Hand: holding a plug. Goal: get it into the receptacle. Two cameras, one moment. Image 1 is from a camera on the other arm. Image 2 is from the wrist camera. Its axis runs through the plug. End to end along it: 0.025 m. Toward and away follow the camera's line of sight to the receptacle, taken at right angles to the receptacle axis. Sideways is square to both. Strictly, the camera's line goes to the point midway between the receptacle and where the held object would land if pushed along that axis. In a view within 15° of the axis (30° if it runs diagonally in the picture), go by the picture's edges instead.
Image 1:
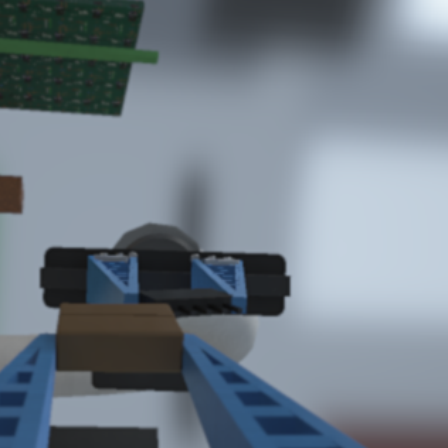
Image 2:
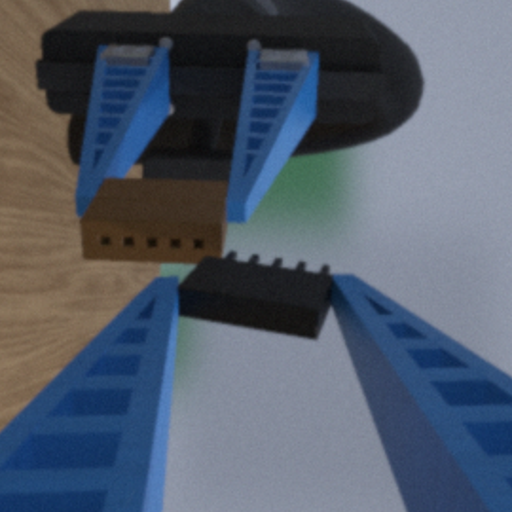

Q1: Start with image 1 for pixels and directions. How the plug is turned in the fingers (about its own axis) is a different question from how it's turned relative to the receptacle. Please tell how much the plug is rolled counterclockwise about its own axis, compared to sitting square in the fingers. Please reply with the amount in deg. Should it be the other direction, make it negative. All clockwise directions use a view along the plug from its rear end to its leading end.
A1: -2
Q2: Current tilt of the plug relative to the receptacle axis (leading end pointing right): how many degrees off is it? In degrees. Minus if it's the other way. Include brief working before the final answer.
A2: Leading end at [209, 312]
20 mm back along its center line: [180, 301]
If it were straight, that would be at [195, 294]
The difference has a component of 16.1 px left
At about 3.07 px/mm, that's 16.1 / 3.07 = 5.2 mm
Its rear end leans asin(5.2 / 20) = 15° that way, so its leading end points right
Answer: +15
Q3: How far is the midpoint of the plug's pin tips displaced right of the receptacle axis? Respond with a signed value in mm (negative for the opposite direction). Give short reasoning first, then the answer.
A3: Leading end at [209, 312], receptacle at [114, 320]
Gap along the axis ≈ 3.1 mm
Pushed straight in, it lands at [211, 316]
Its miss has a component of 90.3 px right
Scale that way ≈ 3.53 px/mm
Offset = 90.3 / 3.53 = 25.6 mm
Answer: +25.6
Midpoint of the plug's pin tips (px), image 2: [279, 261]
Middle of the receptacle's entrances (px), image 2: [151, 242]
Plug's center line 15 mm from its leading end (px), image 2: [260, 290]
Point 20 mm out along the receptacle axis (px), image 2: [133, 292]
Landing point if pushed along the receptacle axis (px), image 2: [279, 254]
